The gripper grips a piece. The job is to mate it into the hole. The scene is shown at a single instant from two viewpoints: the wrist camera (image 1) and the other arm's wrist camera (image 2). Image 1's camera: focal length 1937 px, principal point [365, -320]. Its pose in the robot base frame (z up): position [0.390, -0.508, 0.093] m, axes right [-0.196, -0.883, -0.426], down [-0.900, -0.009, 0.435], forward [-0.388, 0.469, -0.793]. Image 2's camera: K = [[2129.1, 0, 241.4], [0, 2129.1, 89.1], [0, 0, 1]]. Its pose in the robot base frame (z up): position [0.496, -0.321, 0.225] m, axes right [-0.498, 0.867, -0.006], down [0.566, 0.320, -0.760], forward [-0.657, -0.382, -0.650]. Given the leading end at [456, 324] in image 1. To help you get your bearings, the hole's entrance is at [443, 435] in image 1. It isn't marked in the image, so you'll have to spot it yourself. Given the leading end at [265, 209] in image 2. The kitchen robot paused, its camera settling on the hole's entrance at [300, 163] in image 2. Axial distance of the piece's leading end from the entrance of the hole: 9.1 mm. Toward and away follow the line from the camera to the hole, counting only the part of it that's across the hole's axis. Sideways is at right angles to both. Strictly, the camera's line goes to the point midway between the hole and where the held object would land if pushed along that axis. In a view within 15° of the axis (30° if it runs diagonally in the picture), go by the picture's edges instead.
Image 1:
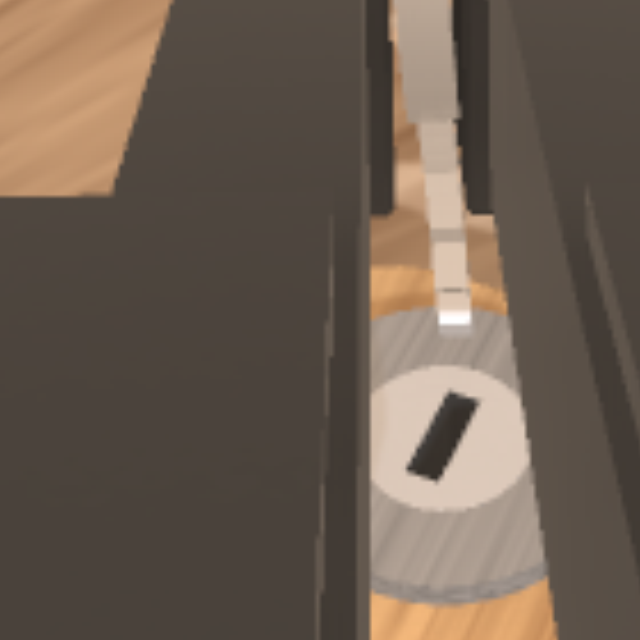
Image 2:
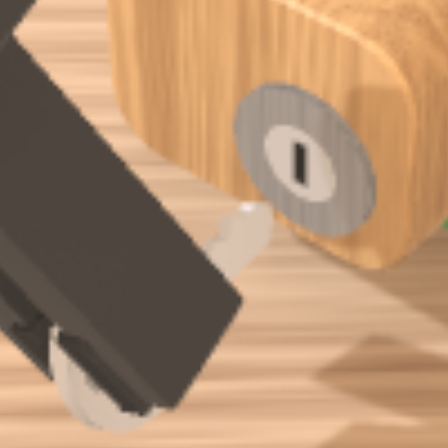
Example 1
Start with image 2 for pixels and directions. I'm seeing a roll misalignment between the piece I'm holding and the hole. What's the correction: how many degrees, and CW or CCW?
26° CW
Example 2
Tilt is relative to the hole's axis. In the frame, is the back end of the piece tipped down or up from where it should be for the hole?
down
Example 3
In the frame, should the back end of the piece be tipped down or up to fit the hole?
up
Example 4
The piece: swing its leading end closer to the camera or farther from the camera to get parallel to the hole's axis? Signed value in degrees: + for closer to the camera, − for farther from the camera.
+2
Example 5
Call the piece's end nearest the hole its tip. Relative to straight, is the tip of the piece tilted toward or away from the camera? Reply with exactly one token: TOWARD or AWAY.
AWAY
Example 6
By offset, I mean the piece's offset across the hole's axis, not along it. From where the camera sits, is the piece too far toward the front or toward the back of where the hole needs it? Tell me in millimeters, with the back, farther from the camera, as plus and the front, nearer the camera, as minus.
+3 mm
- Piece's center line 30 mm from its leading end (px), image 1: [427, 19]
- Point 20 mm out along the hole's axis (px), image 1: [436, 250]
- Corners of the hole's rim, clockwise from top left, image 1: [448, 390], [481, 401], [438, 483], [404, 471]
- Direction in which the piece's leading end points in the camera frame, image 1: [0.09, 0.89, 0.44]
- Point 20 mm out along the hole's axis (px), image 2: [220, 231]
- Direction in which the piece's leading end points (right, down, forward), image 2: [0.60, -0.53, 0.61]
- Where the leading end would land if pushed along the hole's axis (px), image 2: [300, 179]
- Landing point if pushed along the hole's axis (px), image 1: [459, 404]
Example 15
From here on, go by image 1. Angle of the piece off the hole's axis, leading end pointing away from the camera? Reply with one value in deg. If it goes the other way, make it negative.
-1
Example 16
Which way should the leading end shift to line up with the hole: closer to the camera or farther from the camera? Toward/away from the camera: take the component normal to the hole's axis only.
Closer
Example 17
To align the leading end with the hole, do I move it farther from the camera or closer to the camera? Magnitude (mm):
Closer, 3 mm
